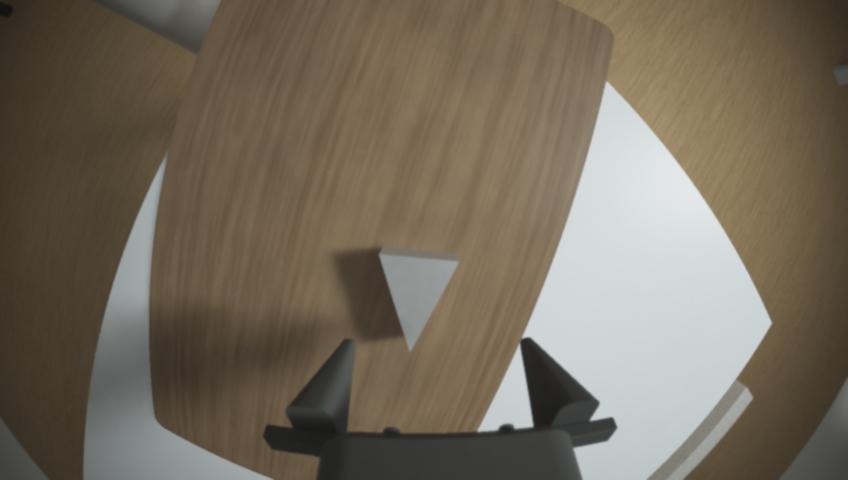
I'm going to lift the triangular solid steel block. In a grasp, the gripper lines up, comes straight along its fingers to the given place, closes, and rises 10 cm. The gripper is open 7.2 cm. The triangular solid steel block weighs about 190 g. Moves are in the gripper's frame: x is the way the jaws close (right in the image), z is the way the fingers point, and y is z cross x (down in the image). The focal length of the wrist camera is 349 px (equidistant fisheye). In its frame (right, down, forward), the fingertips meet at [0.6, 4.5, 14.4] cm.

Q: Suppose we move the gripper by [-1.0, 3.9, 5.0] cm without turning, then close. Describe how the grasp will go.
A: It's held firmly, and lifts cleanly.

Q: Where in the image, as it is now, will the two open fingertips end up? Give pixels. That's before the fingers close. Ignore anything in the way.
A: [357, 327] and [475, 328]

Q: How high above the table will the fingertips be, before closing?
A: 0.2 cm

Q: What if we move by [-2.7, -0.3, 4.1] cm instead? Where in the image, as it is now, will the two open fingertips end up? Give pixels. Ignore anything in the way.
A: [314, 280] and [451, 282]

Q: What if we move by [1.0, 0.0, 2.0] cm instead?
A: [380, 313] and [529, 311]

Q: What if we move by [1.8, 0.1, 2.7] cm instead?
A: [398, 306] and [540, 304]

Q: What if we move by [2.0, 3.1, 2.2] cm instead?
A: [404, 354] and [535, 350]

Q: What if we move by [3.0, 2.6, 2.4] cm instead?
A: [424, 344] and [553, 340]

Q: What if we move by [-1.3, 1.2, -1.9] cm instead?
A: [322, 392] and [493, 394]

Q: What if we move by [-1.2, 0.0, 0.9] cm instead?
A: [331, 327] and [490, 329]

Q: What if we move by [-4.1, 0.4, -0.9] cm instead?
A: [265, 356] and [428, 365]
